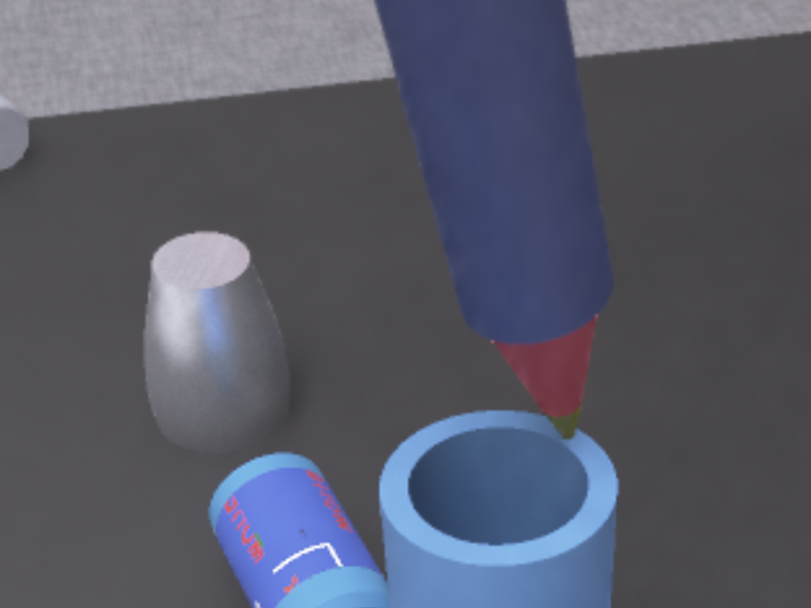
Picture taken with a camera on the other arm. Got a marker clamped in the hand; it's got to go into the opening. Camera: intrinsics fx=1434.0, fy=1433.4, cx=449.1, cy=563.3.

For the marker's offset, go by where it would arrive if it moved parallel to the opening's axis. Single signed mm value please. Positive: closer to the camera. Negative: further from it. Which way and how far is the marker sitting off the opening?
-6.6
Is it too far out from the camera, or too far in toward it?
Too far out from the camera, 6.6 mm.
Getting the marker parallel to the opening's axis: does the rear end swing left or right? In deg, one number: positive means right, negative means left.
10
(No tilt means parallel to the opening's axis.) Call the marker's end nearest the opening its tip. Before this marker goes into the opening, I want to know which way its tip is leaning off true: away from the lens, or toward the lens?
Away from the lens
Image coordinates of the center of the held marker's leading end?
(568, 434)
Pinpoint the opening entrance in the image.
(498, 483)
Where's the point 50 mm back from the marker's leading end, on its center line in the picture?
(492, 96)
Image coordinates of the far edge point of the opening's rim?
(499, 427)
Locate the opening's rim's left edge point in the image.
(408, 483)
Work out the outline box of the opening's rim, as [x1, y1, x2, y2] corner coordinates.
[408, 427, 588, 545]
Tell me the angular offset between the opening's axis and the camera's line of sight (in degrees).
49°
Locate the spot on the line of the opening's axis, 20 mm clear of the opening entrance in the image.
(495, 353)
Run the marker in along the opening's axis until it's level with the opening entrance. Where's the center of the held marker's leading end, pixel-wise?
(568, 450)
